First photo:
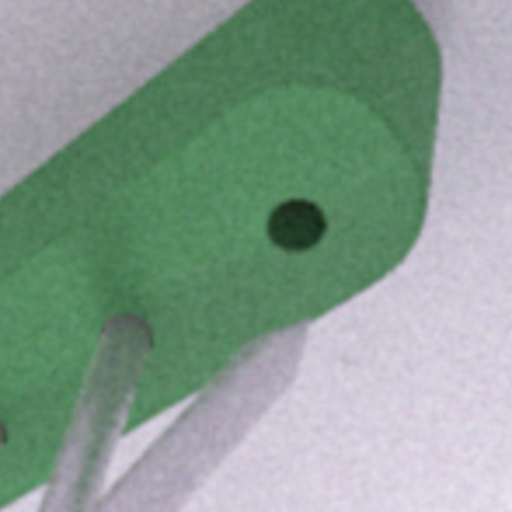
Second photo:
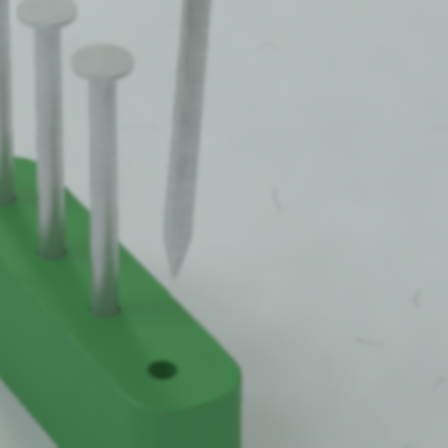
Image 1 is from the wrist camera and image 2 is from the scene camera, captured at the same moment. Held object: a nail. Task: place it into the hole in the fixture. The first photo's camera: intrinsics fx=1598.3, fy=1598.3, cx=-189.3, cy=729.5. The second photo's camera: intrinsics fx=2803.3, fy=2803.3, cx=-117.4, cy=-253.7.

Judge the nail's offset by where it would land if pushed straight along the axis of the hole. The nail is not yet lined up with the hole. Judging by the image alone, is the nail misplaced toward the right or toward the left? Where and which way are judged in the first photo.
Toward the right
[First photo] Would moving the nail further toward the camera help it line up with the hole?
No
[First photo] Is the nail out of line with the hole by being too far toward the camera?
Yes
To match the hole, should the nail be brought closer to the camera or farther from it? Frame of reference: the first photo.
Farther
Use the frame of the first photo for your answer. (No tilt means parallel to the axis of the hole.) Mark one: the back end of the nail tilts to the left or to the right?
left
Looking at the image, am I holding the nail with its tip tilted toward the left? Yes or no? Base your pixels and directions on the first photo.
No
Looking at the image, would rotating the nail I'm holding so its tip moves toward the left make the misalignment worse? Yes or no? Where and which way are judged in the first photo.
No
